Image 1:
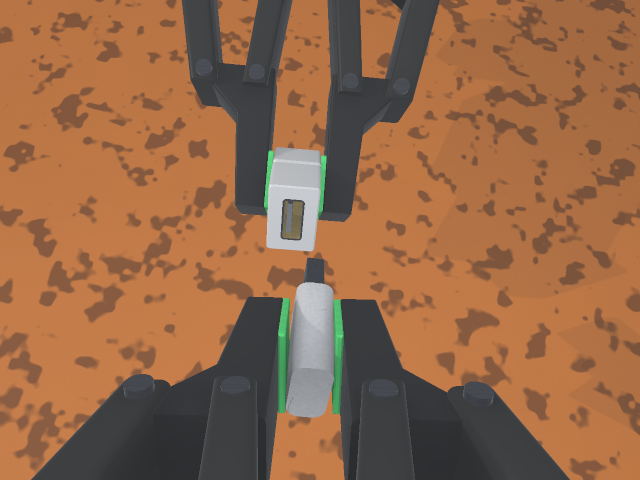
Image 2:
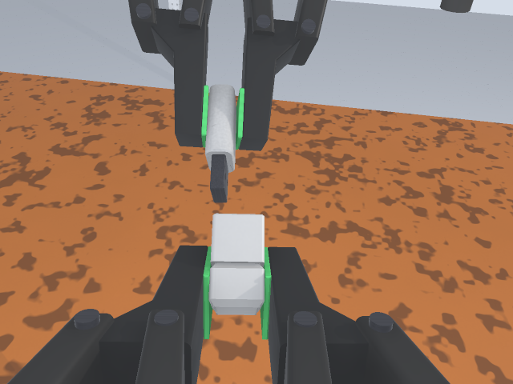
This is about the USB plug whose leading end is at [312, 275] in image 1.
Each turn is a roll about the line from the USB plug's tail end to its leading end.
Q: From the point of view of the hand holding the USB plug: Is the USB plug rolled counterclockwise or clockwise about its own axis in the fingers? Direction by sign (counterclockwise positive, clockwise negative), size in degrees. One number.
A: -7.1
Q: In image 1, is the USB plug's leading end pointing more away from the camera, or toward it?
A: away
